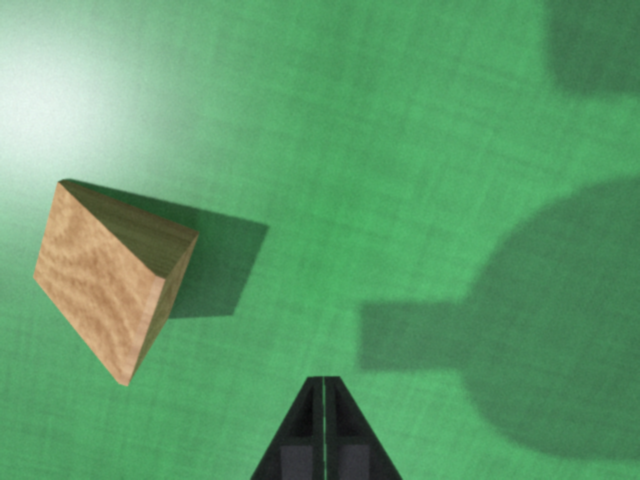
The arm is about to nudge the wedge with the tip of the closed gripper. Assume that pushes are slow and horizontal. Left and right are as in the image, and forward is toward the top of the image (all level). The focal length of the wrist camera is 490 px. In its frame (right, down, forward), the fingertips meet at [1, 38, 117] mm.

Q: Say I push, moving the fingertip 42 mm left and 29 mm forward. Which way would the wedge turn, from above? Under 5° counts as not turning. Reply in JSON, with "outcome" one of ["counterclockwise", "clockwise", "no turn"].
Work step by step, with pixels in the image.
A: The push goes from [324, 400] to [130, 289].
In the image, it goes mostly left.
The center of mass is at [120, 275]. Projected to the push's height, it's at [97, 300].
The push's line passes above the center of mass.
Pushing left, above the center of mass, turns it counterclockwise.
Answer: {"outcome": "counterclockwise"}
